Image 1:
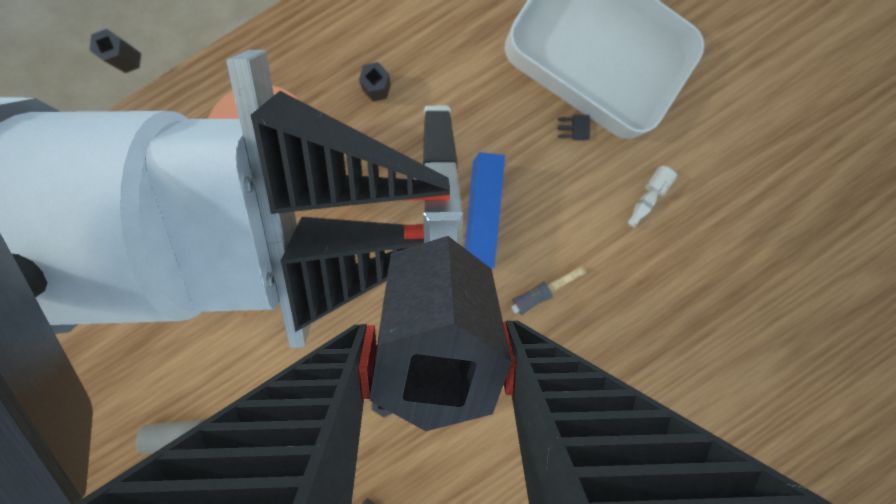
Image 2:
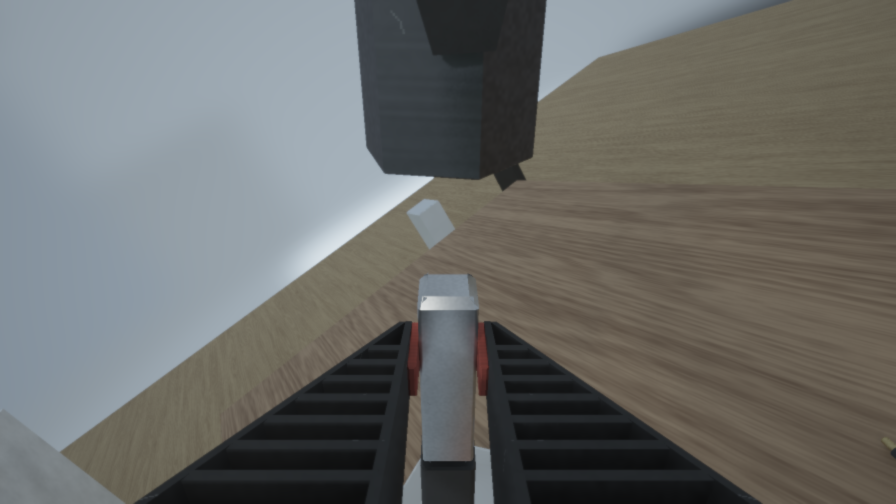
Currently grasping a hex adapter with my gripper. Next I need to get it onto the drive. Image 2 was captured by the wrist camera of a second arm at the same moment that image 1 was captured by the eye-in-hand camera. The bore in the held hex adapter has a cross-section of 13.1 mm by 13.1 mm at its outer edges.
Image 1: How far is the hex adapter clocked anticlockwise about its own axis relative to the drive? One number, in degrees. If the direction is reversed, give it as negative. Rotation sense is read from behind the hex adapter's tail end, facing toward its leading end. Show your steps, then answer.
Across its leading end, its midline runs from (387, 277) to (484, 291)
Matched to the drive, that would run from (386, 285) to (486, 283)
So it's rolled about 12° clockwise
Final answer: -12
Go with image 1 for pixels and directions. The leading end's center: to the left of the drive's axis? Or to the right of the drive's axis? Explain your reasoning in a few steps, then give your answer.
Leading end at (436, 284), drive at (443, 232)
Gap along the axis ≈ 29.4 mm
Pushed straight on, it lands at (435, 232)
Its miss has a component of 8.1 px to the left
Scale that way ≈ 3.13 px/mm
Offset = 8.1 / 3.13 = 2.6 mm
Final answer: left
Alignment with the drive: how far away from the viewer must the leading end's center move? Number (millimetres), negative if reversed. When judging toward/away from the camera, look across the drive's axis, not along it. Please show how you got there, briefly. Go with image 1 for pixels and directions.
Image 1: leading end at (436, 284), drive at (443, 232)
Image 2: leading end at (447, 153), drive at (447, 285)
Let g be the gap along the axis, d the offset away from image 1's camera, and s the offset to the right in image 1
s ≈ -2.6 mm
In image 1 it looks 13.6 mm out along the axis: 0.47 g + 0.88 d + 0.02 s = 13.6
In image 2 it looks 23.5 mm out along the axis: 0.85 g + 0.02 d + 0.53 s = 23.5
Solving: g = 29.3 mm, d = -0.1 mm
Final answer: 0.1
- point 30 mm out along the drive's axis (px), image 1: (446, 286)
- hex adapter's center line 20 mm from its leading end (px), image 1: (437, 334)
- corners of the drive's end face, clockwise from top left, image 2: (424, 272), (471, 272), (473, 298), (422, 298)
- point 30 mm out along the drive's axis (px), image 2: (448, 146)
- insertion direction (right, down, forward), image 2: [0.00, 0.88, 0.47]
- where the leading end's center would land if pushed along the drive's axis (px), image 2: (447, 291)
